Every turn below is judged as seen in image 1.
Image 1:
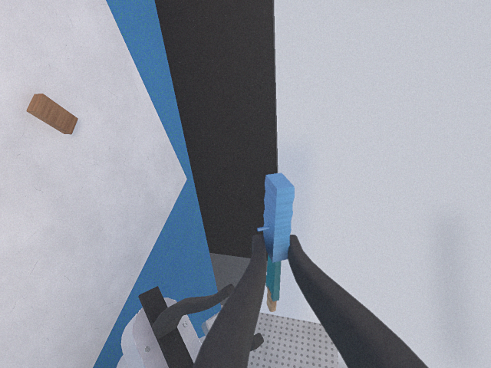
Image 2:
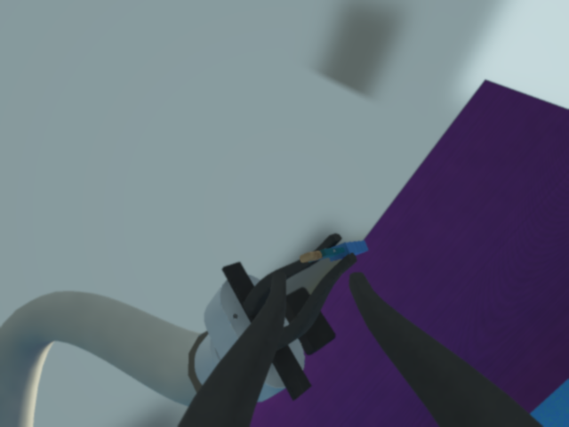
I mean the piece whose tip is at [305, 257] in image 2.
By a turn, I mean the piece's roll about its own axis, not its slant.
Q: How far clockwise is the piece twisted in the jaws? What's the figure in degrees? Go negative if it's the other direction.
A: -16.4
